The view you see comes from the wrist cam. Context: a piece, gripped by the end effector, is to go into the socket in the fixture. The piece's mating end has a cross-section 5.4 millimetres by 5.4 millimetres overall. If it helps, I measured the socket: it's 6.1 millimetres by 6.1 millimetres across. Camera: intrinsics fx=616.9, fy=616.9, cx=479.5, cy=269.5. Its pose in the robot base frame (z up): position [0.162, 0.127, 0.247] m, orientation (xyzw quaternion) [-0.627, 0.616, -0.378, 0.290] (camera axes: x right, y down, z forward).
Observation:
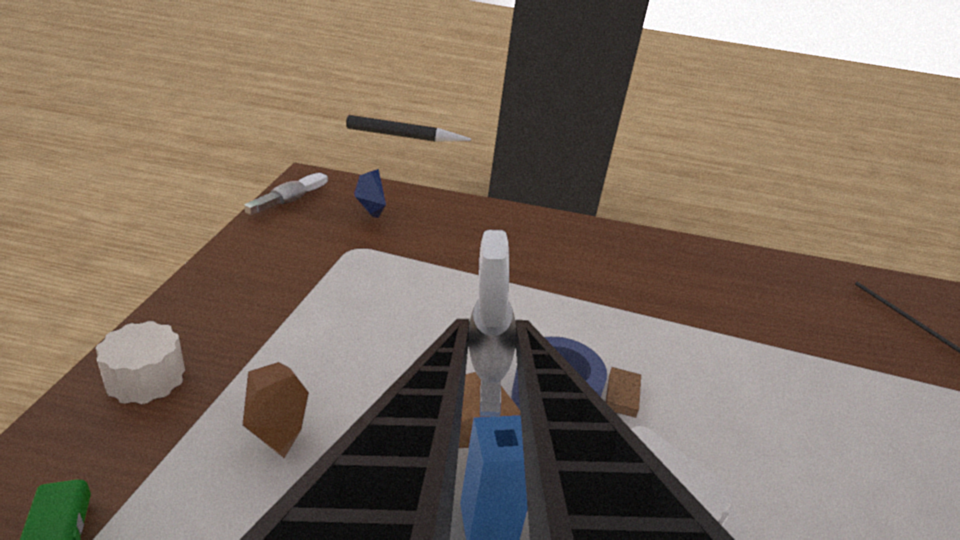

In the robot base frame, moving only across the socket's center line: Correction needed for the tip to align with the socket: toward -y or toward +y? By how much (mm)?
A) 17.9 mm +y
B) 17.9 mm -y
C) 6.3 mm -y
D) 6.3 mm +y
C
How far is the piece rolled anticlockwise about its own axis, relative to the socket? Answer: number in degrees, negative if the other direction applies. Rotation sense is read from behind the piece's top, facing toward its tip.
-10
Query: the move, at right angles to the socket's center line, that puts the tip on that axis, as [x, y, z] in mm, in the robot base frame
[1.0, -6.3, 0.0]
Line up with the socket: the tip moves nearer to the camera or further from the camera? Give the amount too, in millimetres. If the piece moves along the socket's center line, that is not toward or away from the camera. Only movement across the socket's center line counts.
2.3 mm further
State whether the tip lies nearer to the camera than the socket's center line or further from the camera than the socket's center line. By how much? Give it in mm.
2.3 mm nearer
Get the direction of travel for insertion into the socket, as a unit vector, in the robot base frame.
[0.00, 0.00, -1.00]
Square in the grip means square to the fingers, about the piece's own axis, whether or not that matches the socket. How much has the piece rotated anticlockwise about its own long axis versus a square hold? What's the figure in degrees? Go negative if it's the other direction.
0
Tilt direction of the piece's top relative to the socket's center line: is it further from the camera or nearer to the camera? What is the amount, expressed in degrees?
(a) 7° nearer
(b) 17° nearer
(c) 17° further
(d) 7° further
b
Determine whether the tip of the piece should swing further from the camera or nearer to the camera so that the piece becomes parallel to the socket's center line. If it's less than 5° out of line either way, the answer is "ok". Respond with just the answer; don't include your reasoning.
Nearer
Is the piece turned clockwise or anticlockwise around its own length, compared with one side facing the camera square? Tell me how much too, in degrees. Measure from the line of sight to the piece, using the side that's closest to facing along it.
0°
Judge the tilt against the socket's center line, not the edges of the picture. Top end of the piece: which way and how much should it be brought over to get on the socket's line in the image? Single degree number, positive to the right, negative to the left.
4°
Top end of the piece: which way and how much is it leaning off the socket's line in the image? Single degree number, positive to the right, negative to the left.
-4°
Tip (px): [490, 408]
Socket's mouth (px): [506, 437]
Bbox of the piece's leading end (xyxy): [480, 399, 500, 417]
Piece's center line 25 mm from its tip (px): [491, 357]
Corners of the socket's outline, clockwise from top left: [493, 429], [514, 428], [518, 445], [497, 446]
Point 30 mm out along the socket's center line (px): [522, 358]
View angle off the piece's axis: 28°
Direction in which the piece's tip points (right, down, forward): [0.00, 0.66, 0.76]
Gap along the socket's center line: 12.5 mm
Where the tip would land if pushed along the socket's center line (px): [484, 439]
